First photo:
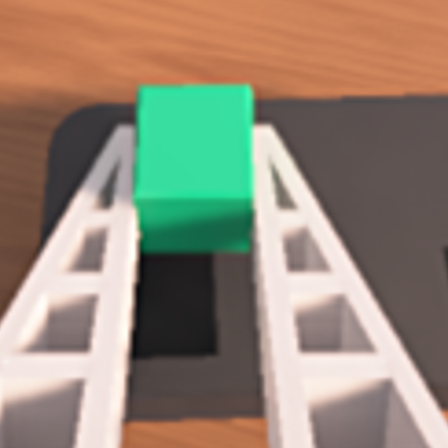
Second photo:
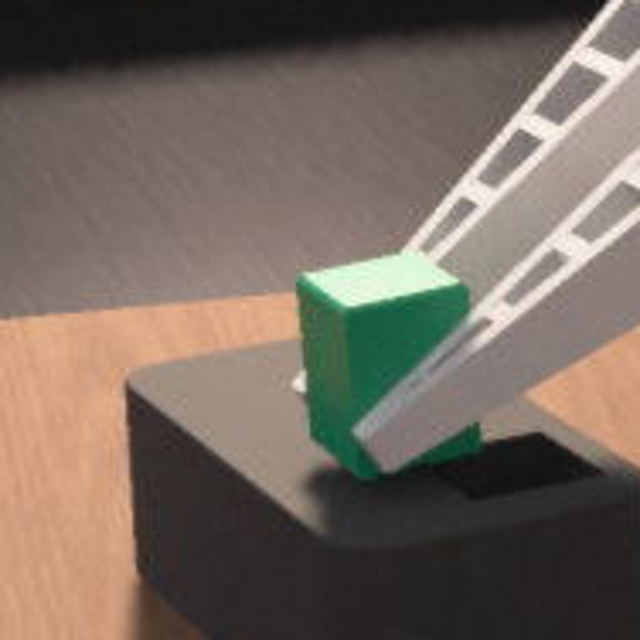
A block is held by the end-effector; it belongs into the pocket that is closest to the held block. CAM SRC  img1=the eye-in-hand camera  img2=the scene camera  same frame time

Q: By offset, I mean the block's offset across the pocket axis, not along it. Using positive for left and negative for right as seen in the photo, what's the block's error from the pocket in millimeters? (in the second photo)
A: +16.1 mm

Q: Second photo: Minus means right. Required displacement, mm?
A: -16.1 mm

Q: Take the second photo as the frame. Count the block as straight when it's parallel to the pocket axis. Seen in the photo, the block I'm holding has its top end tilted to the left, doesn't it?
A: Yes

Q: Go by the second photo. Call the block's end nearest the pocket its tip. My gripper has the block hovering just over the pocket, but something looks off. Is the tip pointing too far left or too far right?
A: Too far right.

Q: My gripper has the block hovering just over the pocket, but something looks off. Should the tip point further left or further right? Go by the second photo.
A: Further left.

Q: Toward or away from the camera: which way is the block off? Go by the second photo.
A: Away from the camera

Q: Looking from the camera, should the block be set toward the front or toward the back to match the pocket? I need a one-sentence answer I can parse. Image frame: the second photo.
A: It should be set toward the front.

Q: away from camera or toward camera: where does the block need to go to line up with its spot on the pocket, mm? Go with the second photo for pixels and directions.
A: toward camera, 1.1 mm
